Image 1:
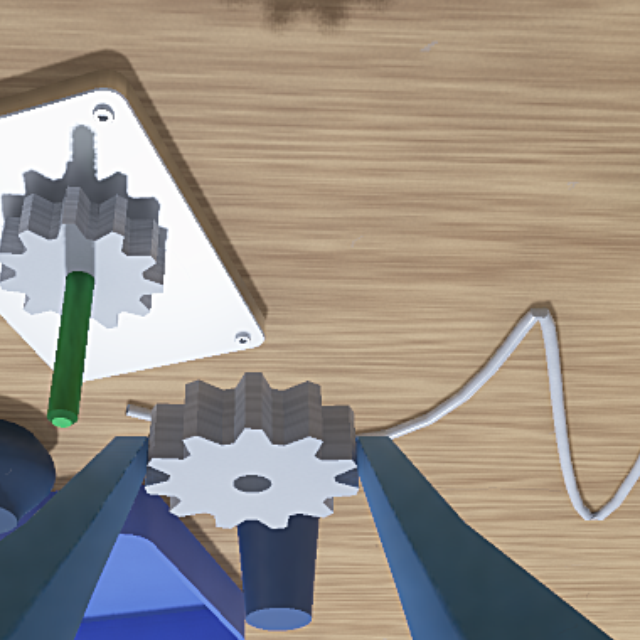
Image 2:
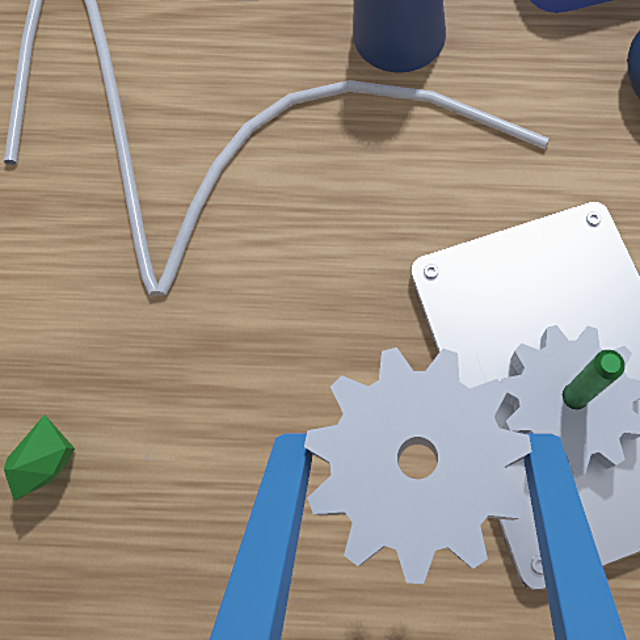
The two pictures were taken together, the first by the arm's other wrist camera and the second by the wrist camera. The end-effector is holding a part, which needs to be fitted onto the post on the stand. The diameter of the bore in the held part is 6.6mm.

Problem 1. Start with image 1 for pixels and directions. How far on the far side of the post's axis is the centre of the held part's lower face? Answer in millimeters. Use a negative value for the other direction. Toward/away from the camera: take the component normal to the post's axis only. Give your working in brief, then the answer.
Image 1: leading end at x=252, y=430, post at x=61, y=422
Image 2: leading end at x=417, y=464, post at x=610, y=363
Let g be the gap along the axis, d the offset away from image 1's camera, and s the offset to the right in image 1
s ≈ 35.5 mm
In image 1 it looks -2.6 mm out along the axis: 0.86 g + 0.5 d - 0.05 s = -2.6
In image 2 it looks -9.6 mm across the axis (down is positive): -0.66 d - 0.75 s = -9.6
Solving: g = 14.0 mm, d = -25.8 mm
Answer: -25.8

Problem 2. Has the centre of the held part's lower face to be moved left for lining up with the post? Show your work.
Leading end at x=252, y=430, post at x=61, y=422
Gap along the axis ≈ 14.1 mm
Pushed straight on, it lands at x=253, y=364
Its miss has a component of 186.3 px right
Scale that way ≈ 5.25 px/mm
Offset = 186.3 / 5.25 = 35.5 mm
Answer: Yes

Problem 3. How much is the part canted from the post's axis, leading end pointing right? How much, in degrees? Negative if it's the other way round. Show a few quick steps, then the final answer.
Leading end at x=252, y=430
10 mm back along its center line: x=252, y=481
If it were straight, that would be at x=252, y=481
The difference has a component of 0.0 px left
At about 5.86 px/mm, that's 0.0 / 5.86 = 0.0 mm
Its rear end leans asin(0.0 / 10) = 0° that way
Answer: 0
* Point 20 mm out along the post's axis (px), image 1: x=49, y=513
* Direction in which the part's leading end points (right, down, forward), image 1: [0.00, -0.84, 0.54]
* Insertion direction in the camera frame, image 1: [0.00, -0.84, 0.54]
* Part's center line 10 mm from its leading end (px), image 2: x=417, y=458
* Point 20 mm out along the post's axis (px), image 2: x=637, y=338
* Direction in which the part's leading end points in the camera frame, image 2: [0.00, 0.37, 0.93]
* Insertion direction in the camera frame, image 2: [0.00, 0.37, 0.93]
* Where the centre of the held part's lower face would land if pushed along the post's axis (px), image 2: x=417, y=471
